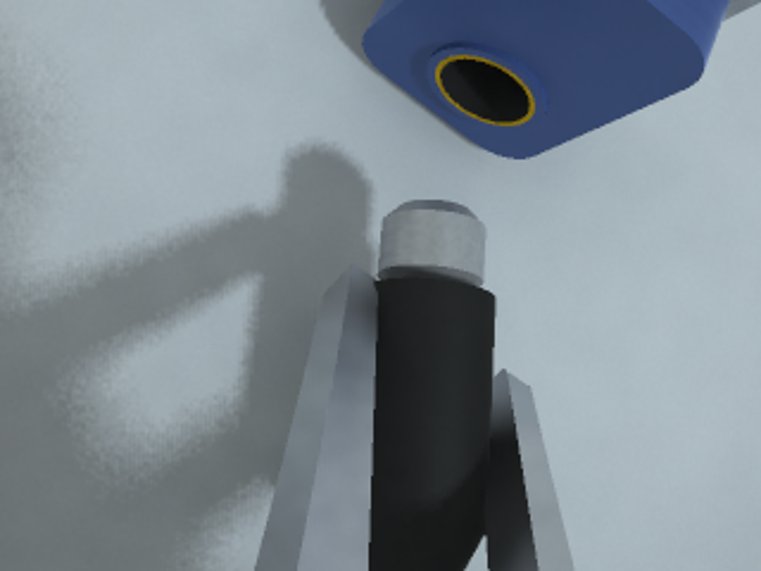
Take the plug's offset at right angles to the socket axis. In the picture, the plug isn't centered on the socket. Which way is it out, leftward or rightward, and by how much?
Rightward, 2 mm
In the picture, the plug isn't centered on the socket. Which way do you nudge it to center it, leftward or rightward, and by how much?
Leftward, 2 mm
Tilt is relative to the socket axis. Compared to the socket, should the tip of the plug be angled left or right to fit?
Right.
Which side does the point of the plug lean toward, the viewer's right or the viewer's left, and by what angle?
The viewer's left, 22°
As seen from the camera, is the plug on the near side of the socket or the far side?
near
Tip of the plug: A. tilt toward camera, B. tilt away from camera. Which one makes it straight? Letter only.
B
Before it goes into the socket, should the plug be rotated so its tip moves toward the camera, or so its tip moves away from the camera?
It should be rotated so its tip moves away from the camera.
